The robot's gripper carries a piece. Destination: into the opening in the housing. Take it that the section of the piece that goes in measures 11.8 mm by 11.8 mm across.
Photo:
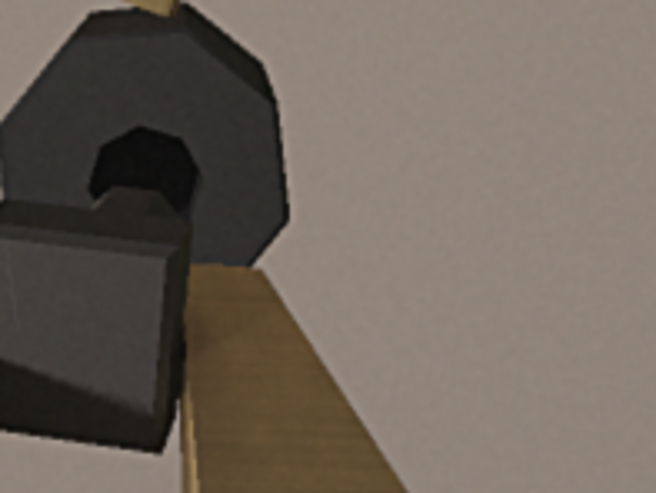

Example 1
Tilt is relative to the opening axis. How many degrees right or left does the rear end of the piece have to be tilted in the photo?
6° right.
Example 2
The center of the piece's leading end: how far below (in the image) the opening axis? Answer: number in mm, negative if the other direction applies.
2
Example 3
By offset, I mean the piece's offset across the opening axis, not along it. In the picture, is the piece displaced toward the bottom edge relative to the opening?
Yes
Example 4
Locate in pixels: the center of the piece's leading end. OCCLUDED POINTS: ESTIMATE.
(133, 241)
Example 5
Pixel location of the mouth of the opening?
(145, 183)
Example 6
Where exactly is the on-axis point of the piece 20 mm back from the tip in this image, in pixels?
(104, 283)
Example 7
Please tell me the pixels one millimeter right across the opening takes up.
8.0
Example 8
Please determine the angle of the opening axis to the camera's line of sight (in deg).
10
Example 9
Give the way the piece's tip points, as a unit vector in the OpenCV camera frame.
[0.18, -0.01, 0.98]
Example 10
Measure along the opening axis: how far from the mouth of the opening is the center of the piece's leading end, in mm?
Unclear from nearly end-on: about 11 to 33 mm. A look from the side would settle it.
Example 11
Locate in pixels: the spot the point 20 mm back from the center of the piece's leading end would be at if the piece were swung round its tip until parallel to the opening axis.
(125, 285)
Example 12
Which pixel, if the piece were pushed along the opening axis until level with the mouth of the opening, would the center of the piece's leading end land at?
(141, 196)
